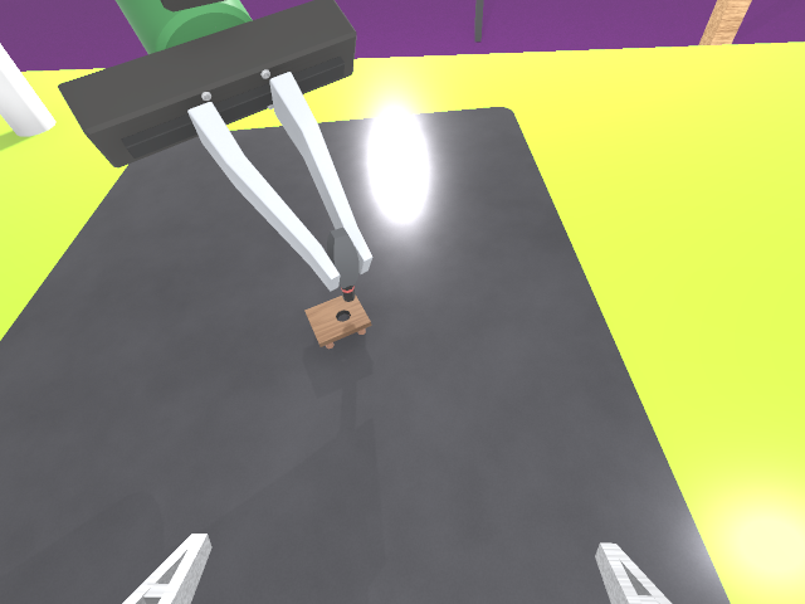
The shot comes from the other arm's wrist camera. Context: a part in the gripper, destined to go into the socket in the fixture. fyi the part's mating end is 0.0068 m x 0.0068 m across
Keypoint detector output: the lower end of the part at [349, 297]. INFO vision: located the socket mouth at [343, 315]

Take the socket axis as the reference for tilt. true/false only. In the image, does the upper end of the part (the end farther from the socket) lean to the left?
false
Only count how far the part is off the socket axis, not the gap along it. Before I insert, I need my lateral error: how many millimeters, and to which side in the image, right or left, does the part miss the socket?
6.1 mm, right
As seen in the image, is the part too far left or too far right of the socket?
Too far right
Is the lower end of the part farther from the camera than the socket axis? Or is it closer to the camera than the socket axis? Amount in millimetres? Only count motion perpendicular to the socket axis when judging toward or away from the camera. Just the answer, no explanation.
farther, 5.6 mm
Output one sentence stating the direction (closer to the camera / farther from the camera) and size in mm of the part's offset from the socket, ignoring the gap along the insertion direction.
The part is 5.6 mm farther from the camera.
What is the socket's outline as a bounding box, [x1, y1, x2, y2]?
[336, 310, 350, 321]
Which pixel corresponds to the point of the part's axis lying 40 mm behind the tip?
[341, 245]
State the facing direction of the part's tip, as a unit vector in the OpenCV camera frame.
[0.01, 0.66, 0.75]
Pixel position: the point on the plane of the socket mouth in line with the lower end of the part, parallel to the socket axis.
[351, 306]
